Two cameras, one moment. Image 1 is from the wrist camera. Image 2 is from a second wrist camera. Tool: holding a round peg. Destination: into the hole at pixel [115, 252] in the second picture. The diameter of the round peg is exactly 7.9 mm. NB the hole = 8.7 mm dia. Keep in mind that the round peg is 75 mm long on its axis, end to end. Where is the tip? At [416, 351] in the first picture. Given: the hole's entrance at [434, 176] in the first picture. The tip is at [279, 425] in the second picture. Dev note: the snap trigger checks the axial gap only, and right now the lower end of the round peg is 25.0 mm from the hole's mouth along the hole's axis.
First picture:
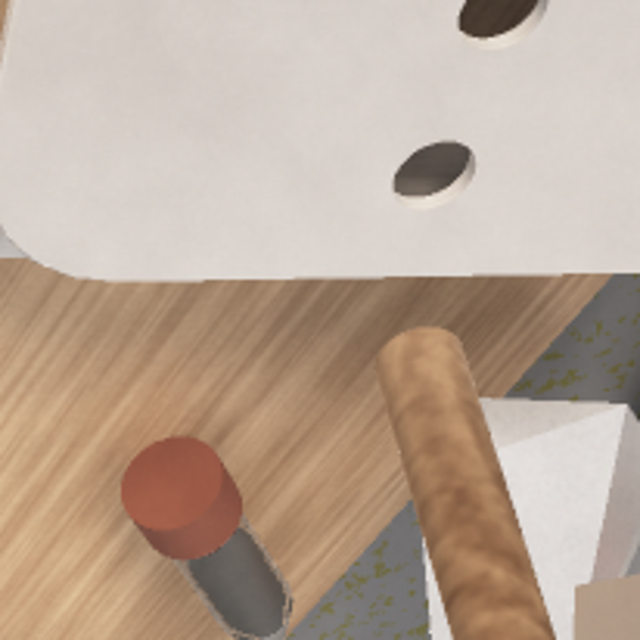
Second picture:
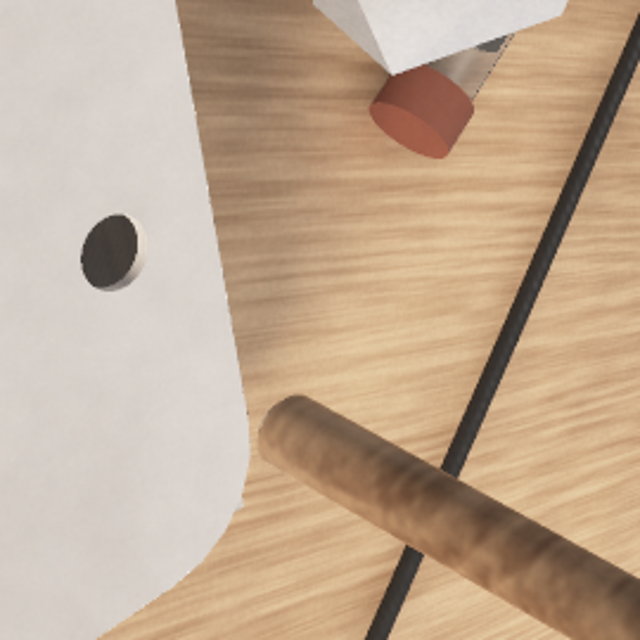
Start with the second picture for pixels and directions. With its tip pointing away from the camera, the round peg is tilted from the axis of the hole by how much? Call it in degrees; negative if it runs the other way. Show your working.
Tip at [279, 425]
30 mm back along its center line: [503, 551]
If it were straight, that would be at [507, 511]
The difference has a component of 12.7 px away from the camera
At about 5.75 px/mm, that's 12.7 / 5.75 = 2.2 mm
Its rear end leans asin(2.2 / 30) = 4° that way, so its tip points towards the camera
So: -4
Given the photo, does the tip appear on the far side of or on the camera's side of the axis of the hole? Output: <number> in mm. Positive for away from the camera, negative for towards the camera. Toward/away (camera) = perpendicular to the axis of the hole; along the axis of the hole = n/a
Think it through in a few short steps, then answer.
The second picture: tip at [279, 425], hole at [115, 252]
The first picture: tip at [416, 351], hole at [434, 176]
Let g be the gap along the axis, d the offset away from the second picture's camera, and s the offset downward in the second picture
s ≈ 11.3 mm
In the second picture it looks 20.6 mm out along the axis: 0.66 g + 0.75 d - 0.03 s = 20.6
In the first picture it looks -8.2 mm across the axis (right is positive): -0.98 d - 0.2 s = -8.2
Solving: g = 24.8 mm, d = 6.1 mm
So: +6.1
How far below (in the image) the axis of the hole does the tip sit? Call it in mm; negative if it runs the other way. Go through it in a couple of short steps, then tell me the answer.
Tip at [279, 425], hole at [115, 252]
Gap along the axis ≈ 25.0 mm
Pushed straight in, it lands at [116, 363]
Its miss has a component of 104.1 px down in the image
Scale that way ≈ 9.22 px/mm
Offset = 104.1 / 9.22 = 11.3 mm
So: +11.3
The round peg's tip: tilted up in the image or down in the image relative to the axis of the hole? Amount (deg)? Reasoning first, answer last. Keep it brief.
Tip at [279, 425]
30 mm back along its center line: [503, 551]
If it were straight, that would be at [507, 511]
The difference has a component of 40.5 px down in the image
At about 10.64 px/mm, that's 40.5 / 10.64 = 3.8 mm
Its rear end leans asin(3.8 / 30) = 7° that way, so its tip points up in the image
So: up, 7°
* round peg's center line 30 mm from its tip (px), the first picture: [498, 621]
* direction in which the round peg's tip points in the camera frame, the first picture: [-0.23, -0.82, 0.53]
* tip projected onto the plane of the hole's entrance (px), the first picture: [324, 153]
